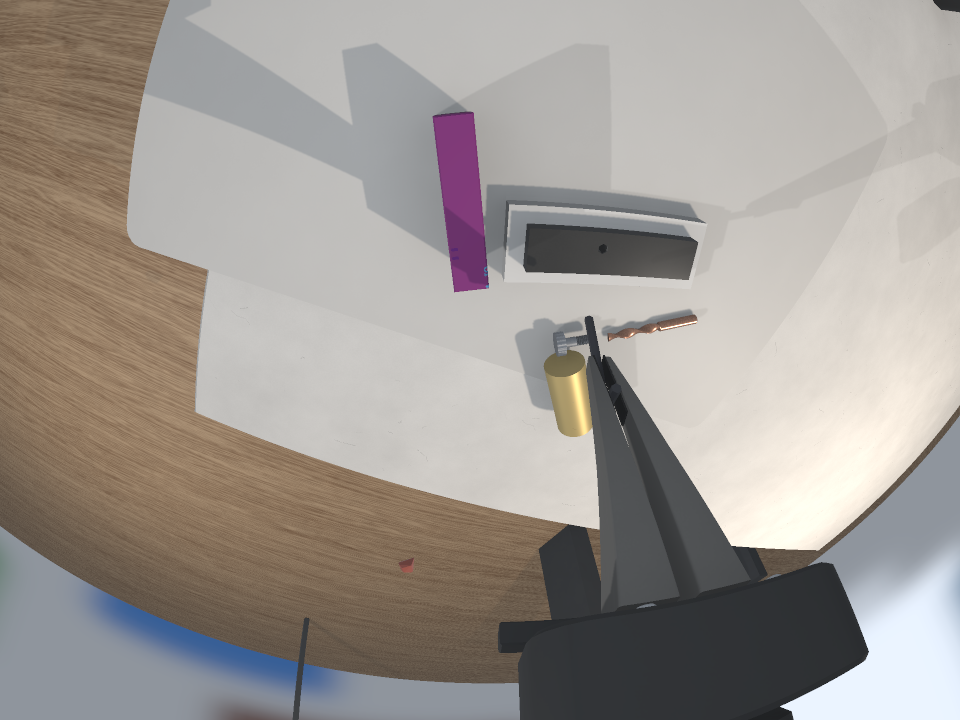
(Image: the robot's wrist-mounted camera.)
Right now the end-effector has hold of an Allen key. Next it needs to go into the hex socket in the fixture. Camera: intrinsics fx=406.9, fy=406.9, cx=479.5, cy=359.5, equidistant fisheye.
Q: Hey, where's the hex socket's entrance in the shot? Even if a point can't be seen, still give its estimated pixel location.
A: [603, 248]
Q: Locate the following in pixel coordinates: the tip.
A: [588, 318]
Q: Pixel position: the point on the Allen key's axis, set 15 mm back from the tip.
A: [593, 343]
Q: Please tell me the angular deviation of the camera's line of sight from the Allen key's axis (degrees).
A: 52 deg
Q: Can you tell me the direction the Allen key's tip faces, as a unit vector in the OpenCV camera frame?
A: [0.01, -0.83, 0.56]
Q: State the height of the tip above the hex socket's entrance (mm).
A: 24 mm
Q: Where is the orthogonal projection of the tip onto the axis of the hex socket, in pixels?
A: [621, 267]
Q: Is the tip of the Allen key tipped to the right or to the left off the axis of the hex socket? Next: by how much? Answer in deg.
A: right, 4 deg
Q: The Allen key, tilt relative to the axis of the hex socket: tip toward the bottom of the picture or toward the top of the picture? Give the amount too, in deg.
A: up, 21 deg
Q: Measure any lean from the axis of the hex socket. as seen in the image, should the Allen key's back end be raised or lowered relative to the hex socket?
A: it should be raised.
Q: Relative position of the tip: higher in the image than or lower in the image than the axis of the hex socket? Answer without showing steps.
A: lower
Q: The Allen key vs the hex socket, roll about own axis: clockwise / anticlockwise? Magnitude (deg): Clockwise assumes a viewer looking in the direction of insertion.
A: Hard to tell from this view: somewhere between 9 deg clockwise and 21 deg anticlockwise. I'd look again from closer, or from another side.
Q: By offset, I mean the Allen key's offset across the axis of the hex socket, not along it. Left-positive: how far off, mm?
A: 12 mm
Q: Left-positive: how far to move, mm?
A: -12 mm
